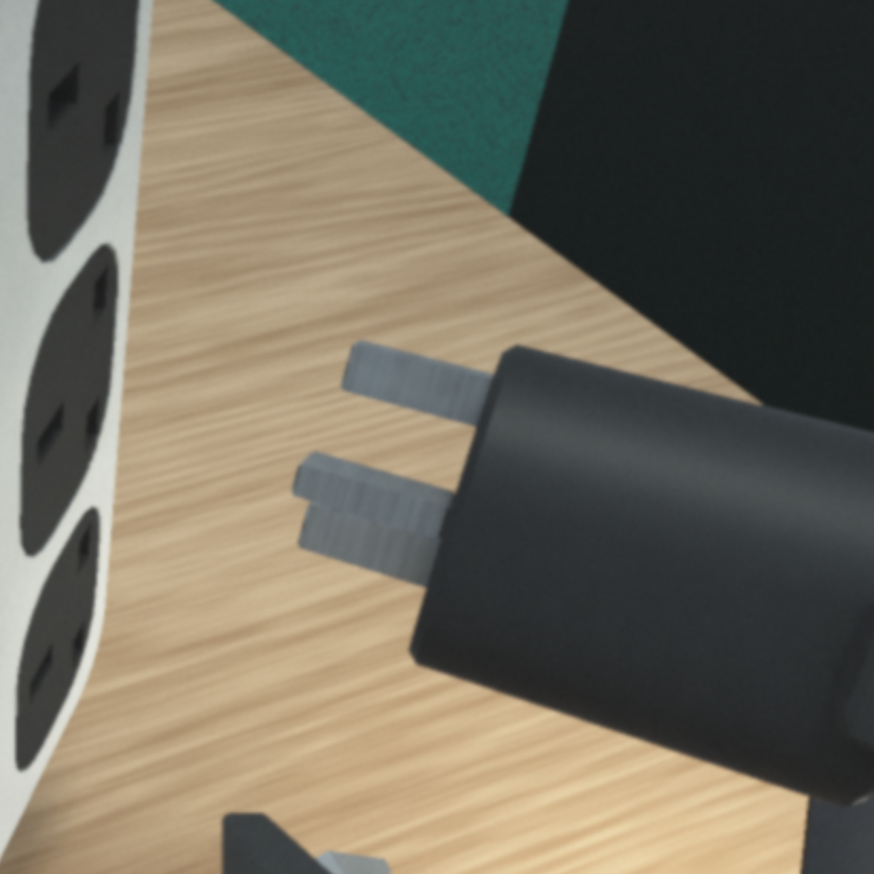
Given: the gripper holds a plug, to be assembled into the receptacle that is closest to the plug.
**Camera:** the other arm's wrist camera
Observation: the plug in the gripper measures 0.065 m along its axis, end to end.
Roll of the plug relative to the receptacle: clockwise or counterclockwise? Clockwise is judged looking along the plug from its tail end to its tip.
clockwise

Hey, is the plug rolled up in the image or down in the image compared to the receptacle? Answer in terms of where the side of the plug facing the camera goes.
up

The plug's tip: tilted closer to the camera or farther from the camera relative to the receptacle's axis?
farther

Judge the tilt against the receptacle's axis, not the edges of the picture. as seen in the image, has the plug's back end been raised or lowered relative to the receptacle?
it's been lowered.

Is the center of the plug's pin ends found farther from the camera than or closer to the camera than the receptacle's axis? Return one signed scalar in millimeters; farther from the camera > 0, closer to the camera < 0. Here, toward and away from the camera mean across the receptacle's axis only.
-1

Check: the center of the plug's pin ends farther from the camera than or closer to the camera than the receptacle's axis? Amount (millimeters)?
1 mm closer
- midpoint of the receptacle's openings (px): (71, 402)
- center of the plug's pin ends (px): (312, 458)
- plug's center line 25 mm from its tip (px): (518, 519)
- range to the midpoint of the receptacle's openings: 18.2 cm
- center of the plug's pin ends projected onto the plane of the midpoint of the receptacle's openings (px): (71, 395)
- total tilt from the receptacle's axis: 3°
